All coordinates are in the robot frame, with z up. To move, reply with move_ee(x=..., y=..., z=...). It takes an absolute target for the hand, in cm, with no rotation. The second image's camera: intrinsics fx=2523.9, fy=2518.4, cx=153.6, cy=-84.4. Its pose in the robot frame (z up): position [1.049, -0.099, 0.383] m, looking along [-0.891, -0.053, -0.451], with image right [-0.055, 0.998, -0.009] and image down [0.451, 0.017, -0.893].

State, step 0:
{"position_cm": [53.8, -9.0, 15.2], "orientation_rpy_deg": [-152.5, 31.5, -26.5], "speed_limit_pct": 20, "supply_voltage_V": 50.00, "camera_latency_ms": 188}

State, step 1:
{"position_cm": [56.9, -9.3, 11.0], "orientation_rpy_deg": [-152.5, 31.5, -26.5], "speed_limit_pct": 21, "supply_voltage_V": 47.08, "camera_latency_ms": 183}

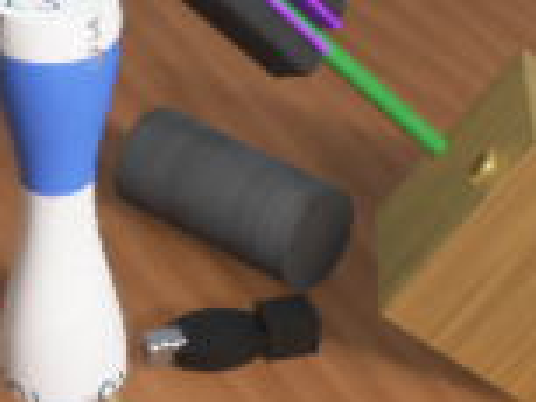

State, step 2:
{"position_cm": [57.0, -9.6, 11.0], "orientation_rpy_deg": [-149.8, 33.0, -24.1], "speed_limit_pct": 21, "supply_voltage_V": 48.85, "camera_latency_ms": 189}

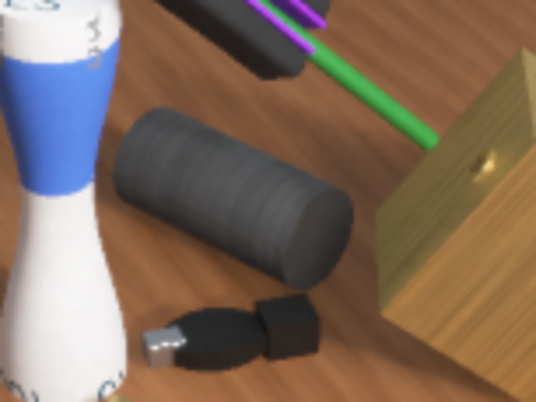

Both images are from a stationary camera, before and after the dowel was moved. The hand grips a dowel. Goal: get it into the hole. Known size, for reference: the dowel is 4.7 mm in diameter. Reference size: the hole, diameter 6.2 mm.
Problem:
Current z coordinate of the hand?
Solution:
11.0 cm
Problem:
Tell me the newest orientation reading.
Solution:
[-149.8, 33.0, -24.1]
